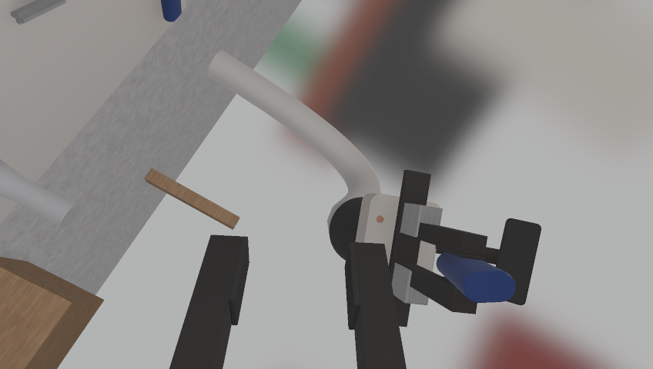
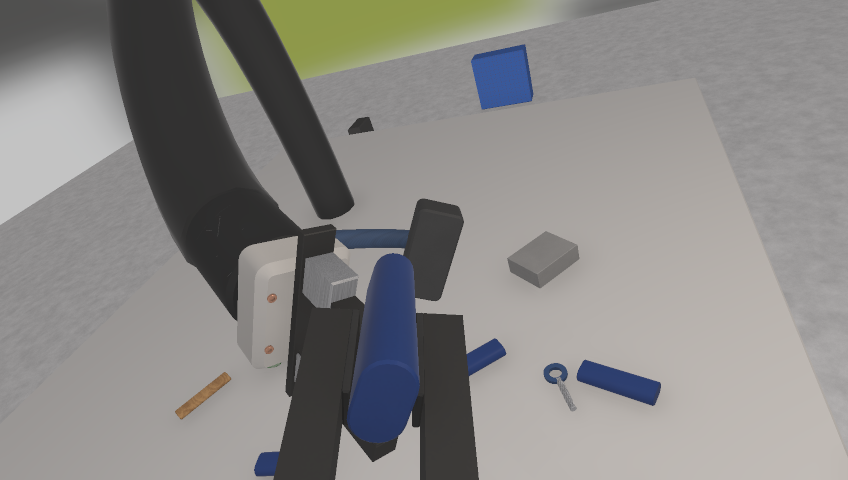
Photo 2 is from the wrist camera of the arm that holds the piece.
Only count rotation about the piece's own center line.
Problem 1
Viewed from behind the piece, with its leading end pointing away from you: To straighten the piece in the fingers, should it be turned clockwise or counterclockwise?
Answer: Counterclockwise
